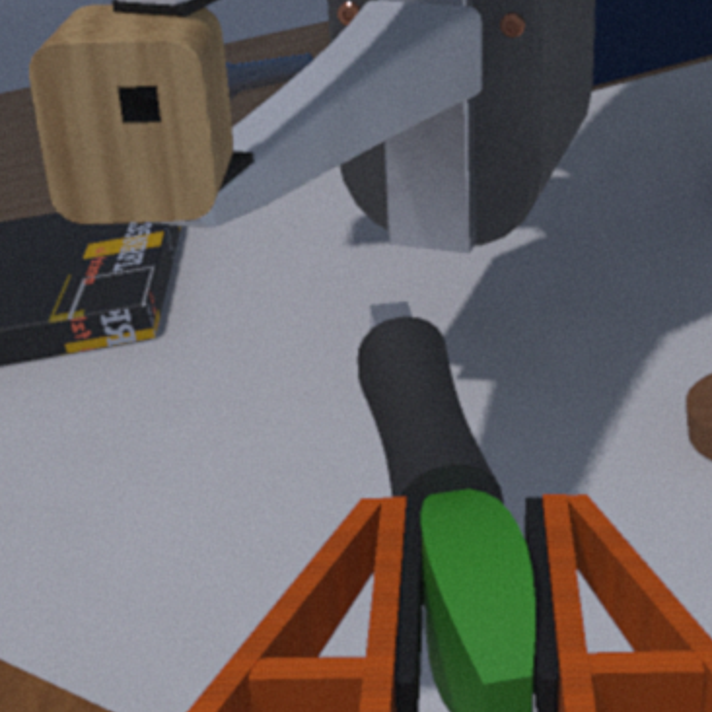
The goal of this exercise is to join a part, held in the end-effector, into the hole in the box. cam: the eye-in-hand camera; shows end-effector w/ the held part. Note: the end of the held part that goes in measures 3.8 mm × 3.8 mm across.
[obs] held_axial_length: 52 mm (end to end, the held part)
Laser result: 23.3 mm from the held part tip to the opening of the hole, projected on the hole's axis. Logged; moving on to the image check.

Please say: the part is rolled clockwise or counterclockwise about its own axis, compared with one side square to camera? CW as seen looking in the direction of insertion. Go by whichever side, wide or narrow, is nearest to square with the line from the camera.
Clockwise
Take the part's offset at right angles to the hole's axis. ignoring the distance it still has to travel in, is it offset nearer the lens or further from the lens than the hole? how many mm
further from the lens, 6.1 mm
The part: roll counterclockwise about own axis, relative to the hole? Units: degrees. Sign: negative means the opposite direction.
0
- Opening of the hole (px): (139, 104)
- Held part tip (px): (389, 318)
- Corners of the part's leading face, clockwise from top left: (369, 304), (407, 300), (408, 333), (371, 337)
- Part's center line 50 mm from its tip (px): (502, 690)
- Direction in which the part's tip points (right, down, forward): [-0.21, -0.42, 0.88]
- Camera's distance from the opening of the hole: 14.2 cm
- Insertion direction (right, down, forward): [-0.06, -0.42, 0.90]
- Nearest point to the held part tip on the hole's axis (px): (91, 185)
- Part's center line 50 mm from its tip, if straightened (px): (381, 700)
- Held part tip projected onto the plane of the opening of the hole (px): (390, 222)
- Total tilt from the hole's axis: 9 degrees
